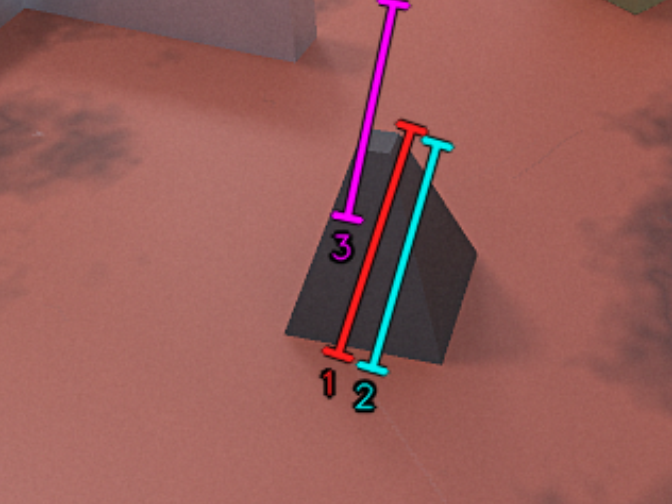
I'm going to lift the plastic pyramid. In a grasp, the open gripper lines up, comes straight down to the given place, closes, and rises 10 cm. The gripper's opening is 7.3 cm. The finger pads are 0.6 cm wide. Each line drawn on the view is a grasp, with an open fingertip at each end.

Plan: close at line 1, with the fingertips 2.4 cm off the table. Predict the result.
It's held firmly, and lifts cleanly.
